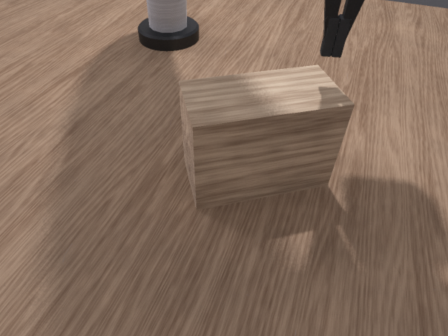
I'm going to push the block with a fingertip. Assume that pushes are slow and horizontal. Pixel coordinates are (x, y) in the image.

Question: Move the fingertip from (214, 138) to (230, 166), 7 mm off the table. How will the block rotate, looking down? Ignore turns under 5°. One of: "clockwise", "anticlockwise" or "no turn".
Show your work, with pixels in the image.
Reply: In the image, it goes mostly down.
The center of mass is at (258, 136). Projected to the push's height, it's at (254, 167).
The push's line passes left of the center of mass.
Pushing down, left of the center of mass, turns it counterclockwise.
Answer: anticlockwise
